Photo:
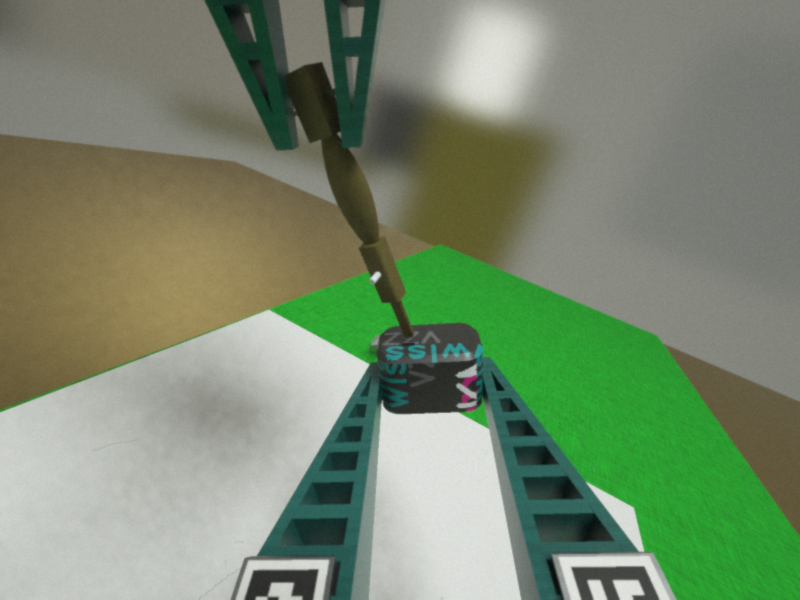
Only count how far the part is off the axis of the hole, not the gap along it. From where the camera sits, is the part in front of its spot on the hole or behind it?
behind
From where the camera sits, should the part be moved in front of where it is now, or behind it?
in front
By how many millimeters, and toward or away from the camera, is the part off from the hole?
1.4 mm away from the camera.
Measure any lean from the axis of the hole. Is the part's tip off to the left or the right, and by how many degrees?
The right, 15°
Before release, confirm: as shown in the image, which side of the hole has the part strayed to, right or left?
Right
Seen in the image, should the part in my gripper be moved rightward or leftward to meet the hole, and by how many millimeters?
Leftward, 0.7 mm
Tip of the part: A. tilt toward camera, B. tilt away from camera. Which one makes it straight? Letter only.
A
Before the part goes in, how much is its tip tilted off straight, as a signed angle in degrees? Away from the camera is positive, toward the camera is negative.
+4°
